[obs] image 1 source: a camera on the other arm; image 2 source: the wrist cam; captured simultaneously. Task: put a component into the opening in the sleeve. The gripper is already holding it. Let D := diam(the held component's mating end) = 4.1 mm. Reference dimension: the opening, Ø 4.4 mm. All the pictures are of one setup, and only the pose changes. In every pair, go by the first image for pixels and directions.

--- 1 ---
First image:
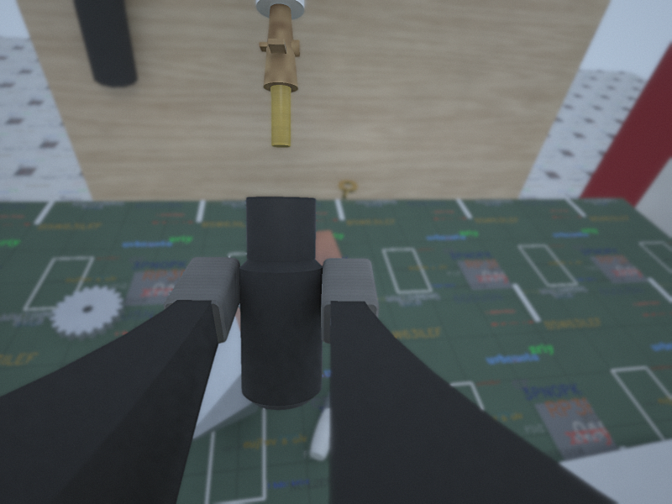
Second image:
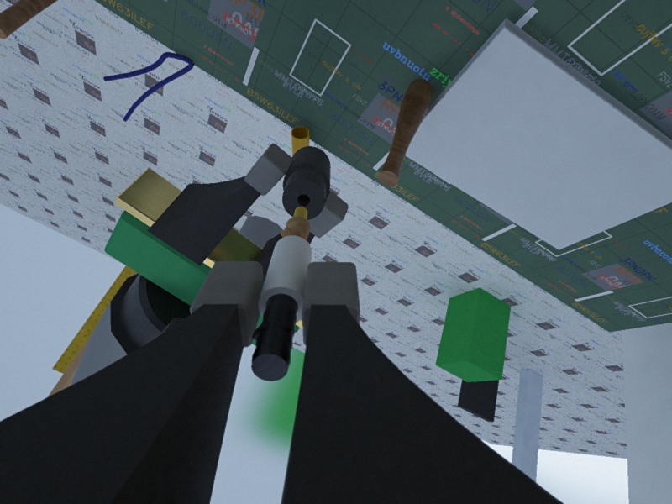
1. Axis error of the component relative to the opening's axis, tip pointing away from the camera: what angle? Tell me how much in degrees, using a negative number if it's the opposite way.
0

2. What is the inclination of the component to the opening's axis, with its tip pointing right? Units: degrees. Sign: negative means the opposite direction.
0

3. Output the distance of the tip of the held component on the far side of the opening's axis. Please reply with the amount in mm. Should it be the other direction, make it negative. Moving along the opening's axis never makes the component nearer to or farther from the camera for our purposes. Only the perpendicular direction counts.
0.0

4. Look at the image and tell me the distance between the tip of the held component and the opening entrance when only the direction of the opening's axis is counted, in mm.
10.5 mm

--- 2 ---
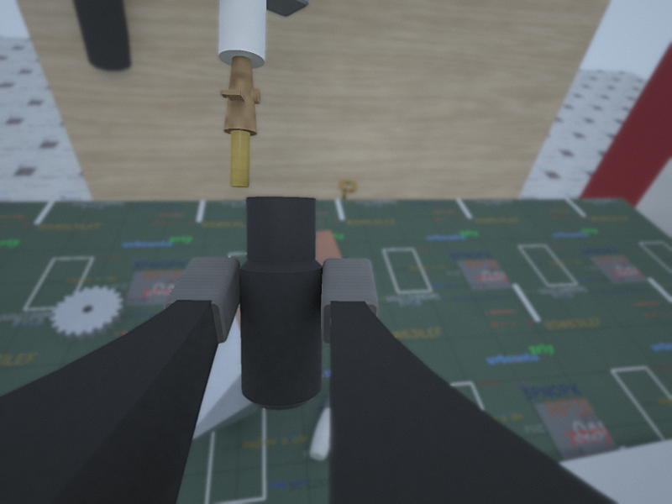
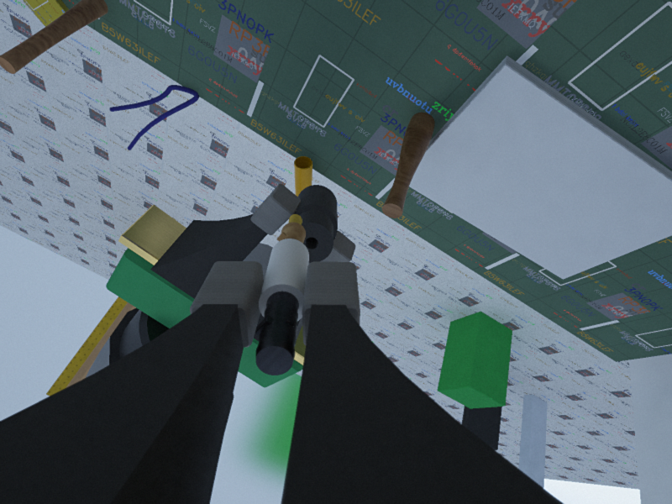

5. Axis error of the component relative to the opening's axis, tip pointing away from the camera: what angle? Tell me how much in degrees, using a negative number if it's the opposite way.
-1

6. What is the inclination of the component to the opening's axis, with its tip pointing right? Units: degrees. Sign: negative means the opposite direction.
-2

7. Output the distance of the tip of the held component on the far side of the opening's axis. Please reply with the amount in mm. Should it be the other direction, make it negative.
5.3

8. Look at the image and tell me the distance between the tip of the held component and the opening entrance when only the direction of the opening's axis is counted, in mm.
2.4 mm

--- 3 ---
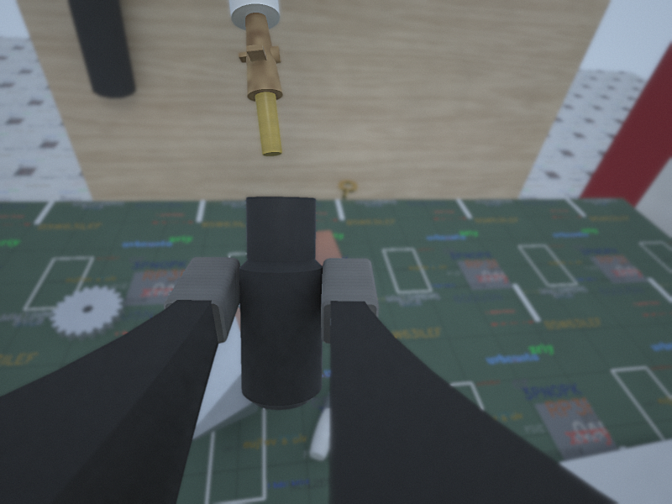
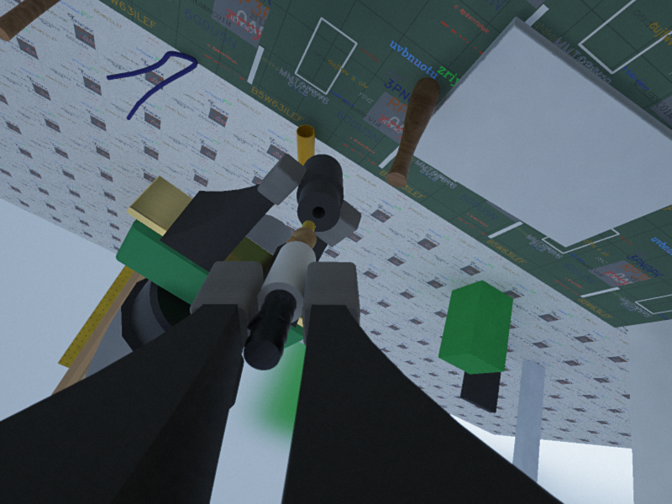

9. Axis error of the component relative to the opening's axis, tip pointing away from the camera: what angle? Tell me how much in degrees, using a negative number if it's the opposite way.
-5

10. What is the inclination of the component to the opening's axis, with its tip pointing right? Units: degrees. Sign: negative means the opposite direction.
7

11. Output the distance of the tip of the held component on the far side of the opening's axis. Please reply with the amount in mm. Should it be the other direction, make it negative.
-2.4

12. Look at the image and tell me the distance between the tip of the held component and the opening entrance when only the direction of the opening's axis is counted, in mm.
8.5 mm

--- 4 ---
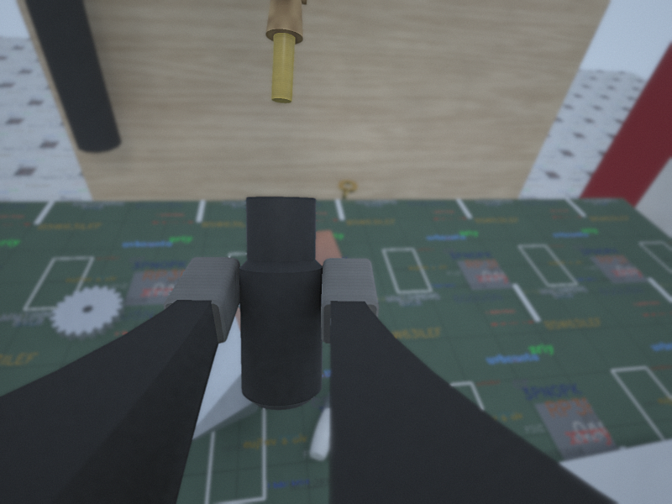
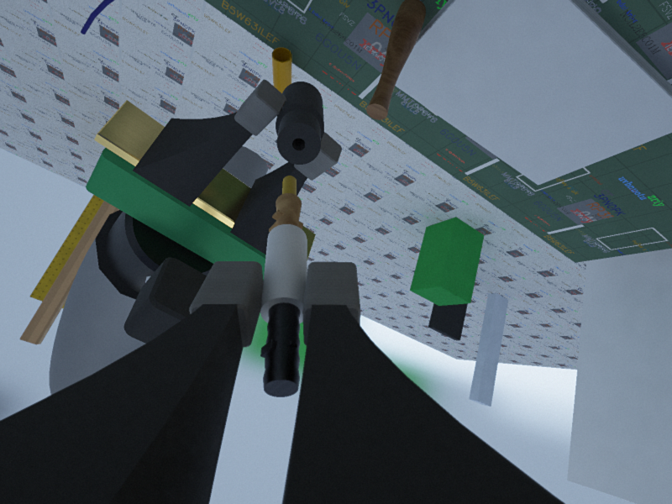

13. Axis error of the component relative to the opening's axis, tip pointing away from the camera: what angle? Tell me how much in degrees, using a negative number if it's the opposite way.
2

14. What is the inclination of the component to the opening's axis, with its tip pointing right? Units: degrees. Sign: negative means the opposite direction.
-3

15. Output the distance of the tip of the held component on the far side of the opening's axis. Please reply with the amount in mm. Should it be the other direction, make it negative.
-4.3

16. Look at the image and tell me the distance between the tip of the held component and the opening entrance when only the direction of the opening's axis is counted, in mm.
18.5 mm
